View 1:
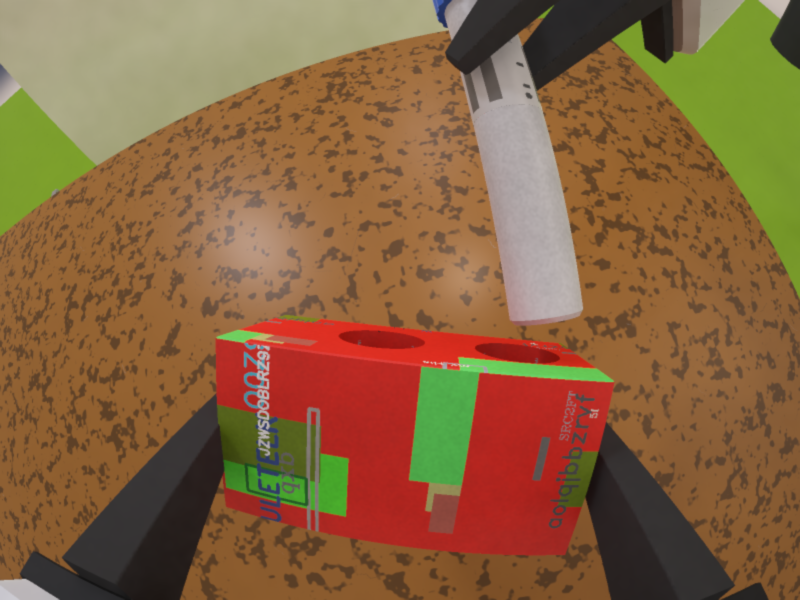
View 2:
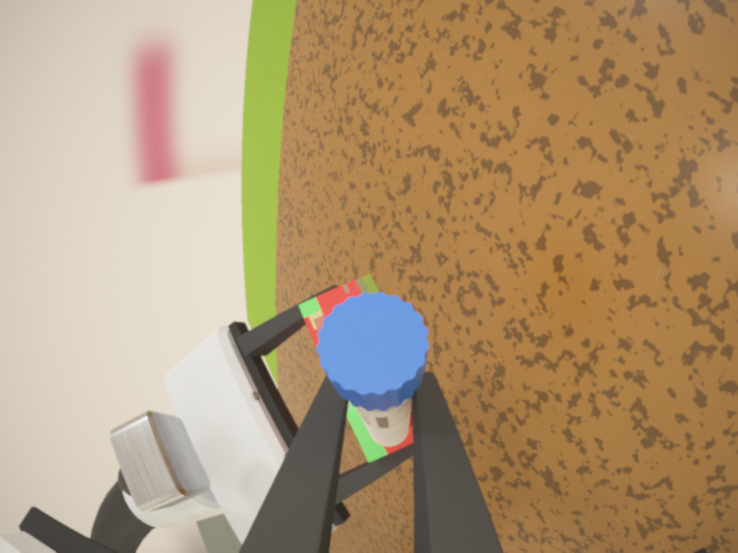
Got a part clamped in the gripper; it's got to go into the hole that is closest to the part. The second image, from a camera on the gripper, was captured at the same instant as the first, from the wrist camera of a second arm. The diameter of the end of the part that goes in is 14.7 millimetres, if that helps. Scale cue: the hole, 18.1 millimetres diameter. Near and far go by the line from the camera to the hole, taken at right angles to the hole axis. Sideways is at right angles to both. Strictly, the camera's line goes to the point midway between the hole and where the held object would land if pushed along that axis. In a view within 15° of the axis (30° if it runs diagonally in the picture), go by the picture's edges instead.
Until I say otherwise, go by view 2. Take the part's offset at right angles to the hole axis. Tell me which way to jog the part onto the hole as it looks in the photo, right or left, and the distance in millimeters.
Right, 2.0 millimeters
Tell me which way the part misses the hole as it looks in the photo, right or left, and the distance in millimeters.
Left, 2.0 millimeters
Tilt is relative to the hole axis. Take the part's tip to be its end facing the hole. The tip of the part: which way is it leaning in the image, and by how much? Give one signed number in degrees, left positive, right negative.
-3°
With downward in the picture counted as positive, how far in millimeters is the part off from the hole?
+5.6 mm
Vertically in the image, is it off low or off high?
Low
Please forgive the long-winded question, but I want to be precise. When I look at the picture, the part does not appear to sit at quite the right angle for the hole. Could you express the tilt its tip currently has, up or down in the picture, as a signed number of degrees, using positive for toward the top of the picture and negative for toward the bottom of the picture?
-15°
